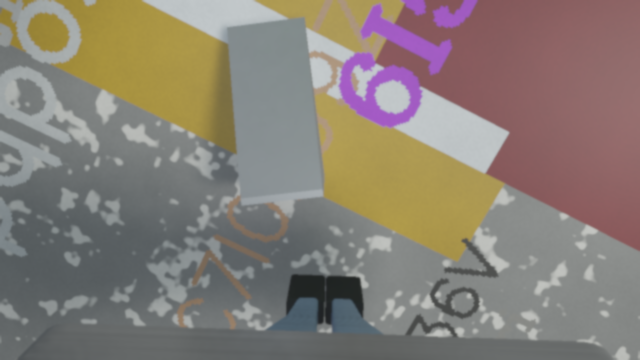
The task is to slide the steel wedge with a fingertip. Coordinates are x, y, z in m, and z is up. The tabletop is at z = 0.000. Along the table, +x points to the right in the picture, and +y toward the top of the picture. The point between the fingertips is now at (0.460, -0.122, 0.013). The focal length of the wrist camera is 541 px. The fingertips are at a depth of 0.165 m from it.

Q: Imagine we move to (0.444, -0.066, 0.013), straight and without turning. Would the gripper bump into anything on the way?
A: Yes.

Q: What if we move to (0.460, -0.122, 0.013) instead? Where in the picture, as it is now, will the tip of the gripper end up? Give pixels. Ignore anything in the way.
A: (325, 285)
